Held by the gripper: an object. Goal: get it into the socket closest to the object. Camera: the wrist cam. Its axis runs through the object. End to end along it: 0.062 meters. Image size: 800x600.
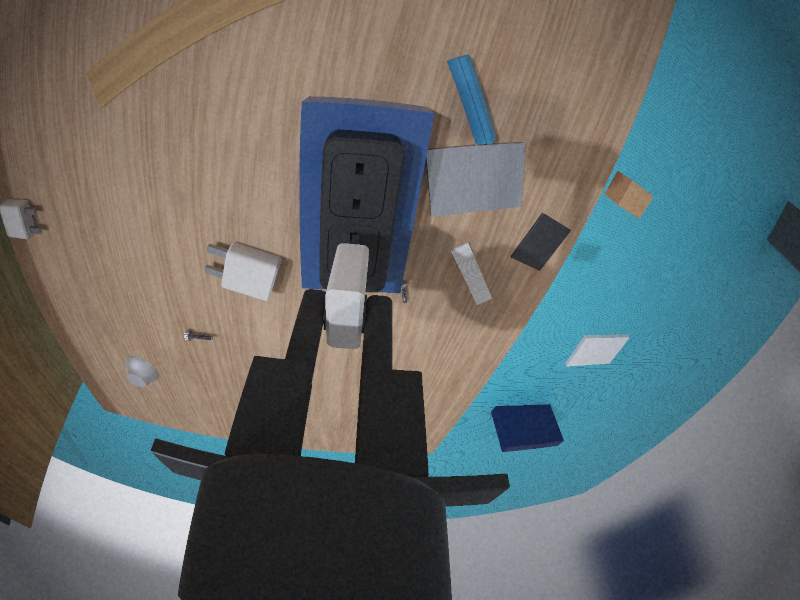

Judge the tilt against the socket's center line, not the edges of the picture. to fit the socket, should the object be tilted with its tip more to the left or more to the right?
left
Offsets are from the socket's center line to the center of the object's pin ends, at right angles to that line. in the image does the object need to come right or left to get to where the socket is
left
